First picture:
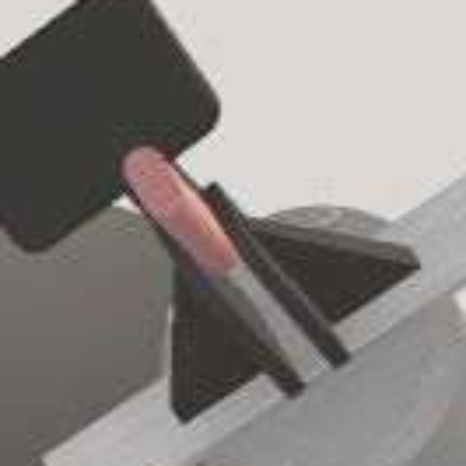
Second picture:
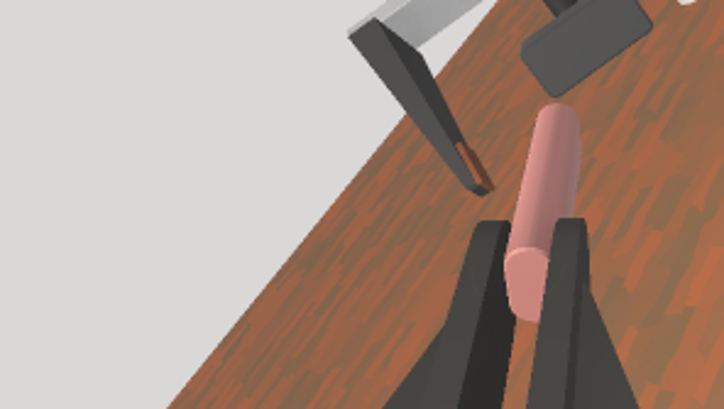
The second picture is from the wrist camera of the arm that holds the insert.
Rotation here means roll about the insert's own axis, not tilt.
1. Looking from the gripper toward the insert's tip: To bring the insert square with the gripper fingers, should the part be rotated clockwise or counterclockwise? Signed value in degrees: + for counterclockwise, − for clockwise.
0
